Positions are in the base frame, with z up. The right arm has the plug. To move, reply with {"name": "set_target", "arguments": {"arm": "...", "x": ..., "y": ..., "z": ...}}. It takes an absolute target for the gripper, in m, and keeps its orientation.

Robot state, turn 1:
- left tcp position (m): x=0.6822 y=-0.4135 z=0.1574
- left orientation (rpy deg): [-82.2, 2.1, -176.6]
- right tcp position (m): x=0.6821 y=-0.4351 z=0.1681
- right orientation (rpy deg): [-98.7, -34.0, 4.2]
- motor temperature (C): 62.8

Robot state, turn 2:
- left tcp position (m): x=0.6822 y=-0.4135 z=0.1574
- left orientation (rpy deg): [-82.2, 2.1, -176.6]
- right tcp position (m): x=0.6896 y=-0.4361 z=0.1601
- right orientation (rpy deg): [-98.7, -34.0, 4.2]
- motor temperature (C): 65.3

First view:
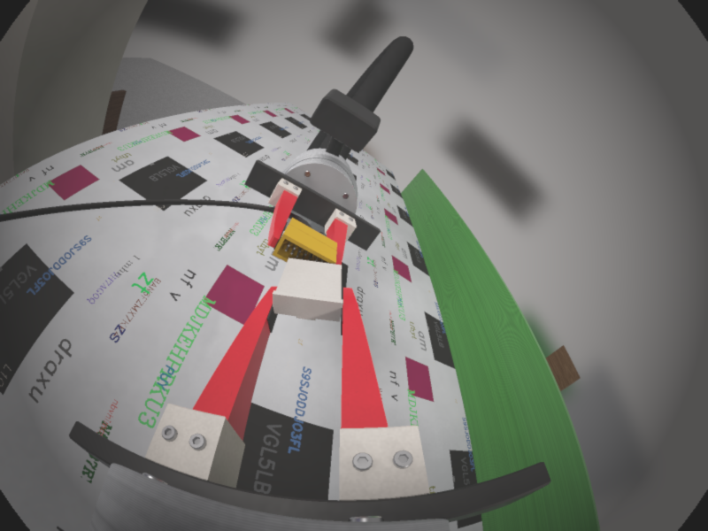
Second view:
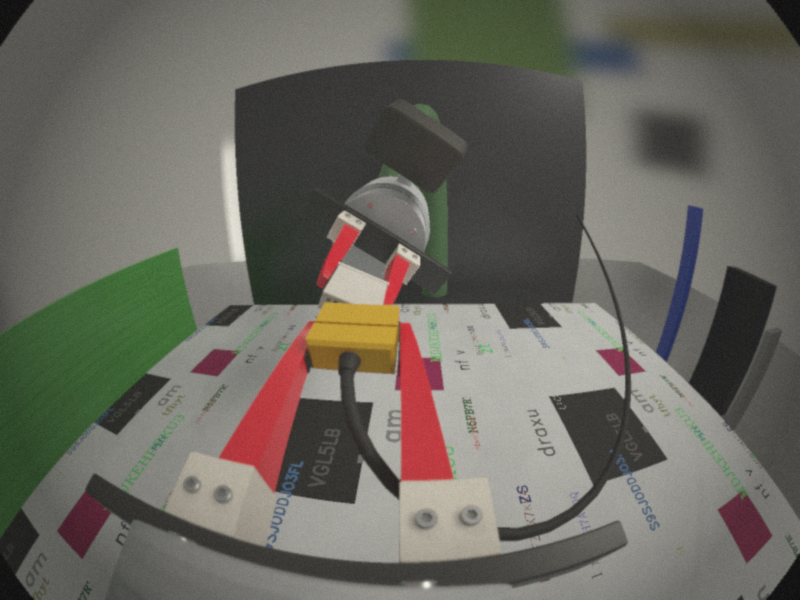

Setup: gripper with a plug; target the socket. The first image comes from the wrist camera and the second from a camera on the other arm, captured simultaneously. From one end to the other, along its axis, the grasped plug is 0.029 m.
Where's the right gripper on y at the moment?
-0.4361 m
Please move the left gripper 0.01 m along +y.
{"name": "set_target", "arguments": {"arm": "left", "x": 0.6822, "y": -0.4035, "z": 0.1574}}
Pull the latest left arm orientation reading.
[-82.2, 2.1, -176.6]
